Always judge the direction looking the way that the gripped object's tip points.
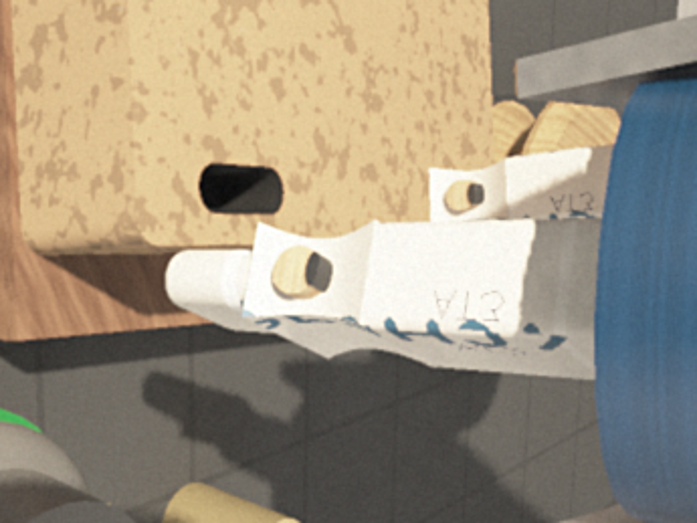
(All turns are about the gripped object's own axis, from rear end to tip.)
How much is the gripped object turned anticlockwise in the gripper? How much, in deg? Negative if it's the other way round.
-18
